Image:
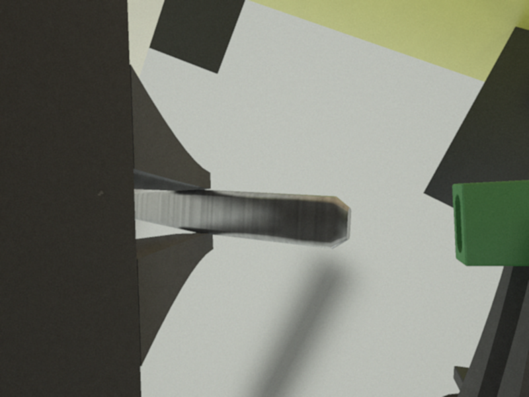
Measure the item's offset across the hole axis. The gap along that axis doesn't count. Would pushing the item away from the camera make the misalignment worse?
No
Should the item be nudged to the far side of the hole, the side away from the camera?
Yes
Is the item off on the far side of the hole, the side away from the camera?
No
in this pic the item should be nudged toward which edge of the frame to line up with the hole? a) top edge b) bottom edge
b
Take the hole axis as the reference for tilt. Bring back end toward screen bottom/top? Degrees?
Toward screen bottom, 6°
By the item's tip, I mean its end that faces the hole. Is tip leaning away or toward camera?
toward
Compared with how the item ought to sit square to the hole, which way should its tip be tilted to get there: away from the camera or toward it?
Away from the camera
